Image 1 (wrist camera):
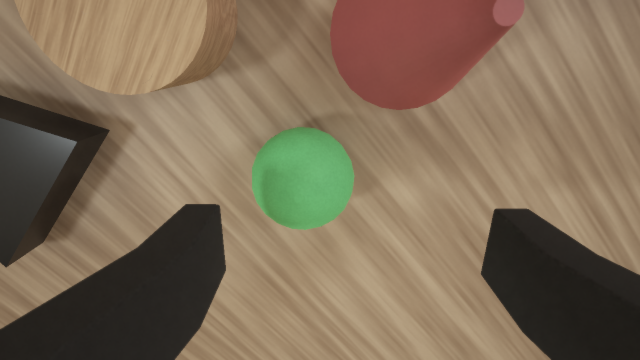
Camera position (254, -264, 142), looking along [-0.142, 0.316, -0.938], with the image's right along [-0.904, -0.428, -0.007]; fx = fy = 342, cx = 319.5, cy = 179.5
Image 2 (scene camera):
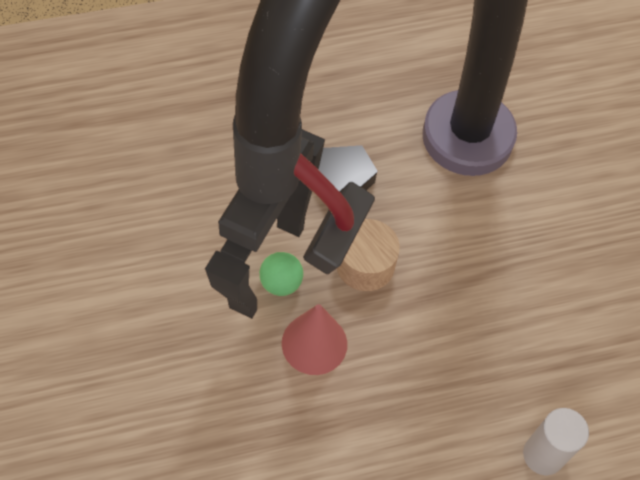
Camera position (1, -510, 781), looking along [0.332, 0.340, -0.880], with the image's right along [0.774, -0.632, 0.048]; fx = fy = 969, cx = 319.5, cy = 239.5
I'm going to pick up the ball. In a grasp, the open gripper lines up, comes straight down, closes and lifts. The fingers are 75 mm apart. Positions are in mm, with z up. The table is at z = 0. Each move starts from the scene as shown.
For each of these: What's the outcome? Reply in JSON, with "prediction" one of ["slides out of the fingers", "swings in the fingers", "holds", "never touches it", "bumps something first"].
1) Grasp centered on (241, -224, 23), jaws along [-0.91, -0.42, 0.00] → {"prediction": "holds"}
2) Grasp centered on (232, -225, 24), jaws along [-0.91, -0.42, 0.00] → {"prediction": "holds"}
